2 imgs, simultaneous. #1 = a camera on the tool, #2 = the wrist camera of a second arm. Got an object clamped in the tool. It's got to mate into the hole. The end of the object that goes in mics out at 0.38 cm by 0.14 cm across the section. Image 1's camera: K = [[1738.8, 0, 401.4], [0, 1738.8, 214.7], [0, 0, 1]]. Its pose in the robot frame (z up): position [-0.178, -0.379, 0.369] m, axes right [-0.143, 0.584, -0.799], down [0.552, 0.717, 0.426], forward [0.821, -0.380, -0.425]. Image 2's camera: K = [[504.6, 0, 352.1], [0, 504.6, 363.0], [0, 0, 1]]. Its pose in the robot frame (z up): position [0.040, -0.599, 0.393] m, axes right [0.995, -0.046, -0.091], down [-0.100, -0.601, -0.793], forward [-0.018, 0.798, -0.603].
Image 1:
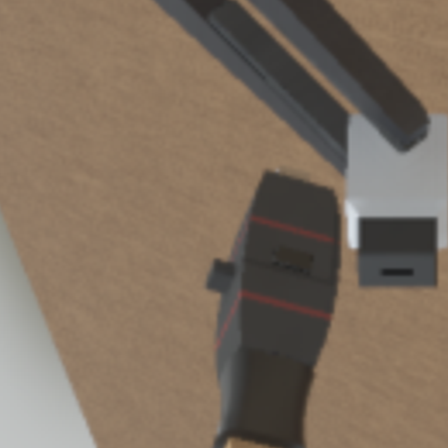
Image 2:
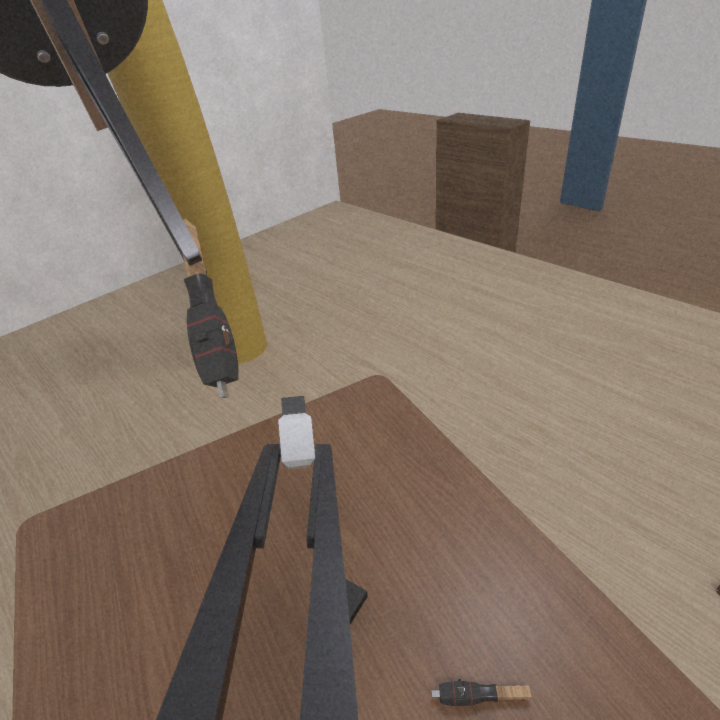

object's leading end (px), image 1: (293, 172)
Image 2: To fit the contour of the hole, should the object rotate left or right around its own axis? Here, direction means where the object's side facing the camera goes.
right
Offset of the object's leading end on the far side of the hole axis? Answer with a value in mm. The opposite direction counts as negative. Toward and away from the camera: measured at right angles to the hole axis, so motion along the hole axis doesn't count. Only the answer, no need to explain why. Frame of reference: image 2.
-11.2
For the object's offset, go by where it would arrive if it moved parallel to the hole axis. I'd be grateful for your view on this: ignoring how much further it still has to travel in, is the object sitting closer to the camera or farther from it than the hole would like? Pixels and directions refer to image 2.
closer
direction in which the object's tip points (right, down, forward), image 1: [0.04, -0.71, 0.70]
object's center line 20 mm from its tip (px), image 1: (278, 294)
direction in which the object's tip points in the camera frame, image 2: [0.27, 0.94, -0.22]
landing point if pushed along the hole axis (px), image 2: (224, 398)
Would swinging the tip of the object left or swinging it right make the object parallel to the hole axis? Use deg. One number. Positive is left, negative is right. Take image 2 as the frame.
+9.0
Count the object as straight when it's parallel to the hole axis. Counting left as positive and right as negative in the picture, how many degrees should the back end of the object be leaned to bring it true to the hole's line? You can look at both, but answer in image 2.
-9.0°
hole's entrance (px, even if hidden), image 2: (292, 399)
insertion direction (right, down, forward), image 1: [0.01, -0.81, 0.58]
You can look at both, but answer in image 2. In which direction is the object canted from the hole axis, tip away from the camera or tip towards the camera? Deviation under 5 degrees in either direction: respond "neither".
neither
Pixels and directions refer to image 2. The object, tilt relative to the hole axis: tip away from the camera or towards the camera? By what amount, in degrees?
1.1 degrees away
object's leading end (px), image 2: (224, 397)
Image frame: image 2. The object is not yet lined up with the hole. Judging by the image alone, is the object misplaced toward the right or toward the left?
Toward the left
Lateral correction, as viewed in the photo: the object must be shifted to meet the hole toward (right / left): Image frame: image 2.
Right
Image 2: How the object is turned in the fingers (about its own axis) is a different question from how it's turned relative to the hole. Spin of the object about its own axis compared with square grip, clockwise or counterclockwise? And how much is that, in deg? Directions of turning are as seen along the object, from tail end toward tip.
Can't tell exactly from this view: somewhere between 29.0 degrees clockwise and 1.0 degrees clockwise. A closer look or another angle would help.
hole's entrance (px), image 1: (397, 272)
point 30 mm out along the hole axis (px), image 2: (285, 321)
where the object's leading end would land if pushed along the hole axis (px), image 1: (293, 169)
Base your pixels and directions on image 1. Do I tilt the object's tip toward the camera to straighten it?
Yes.
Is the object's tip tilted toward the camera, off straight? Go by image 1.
No.
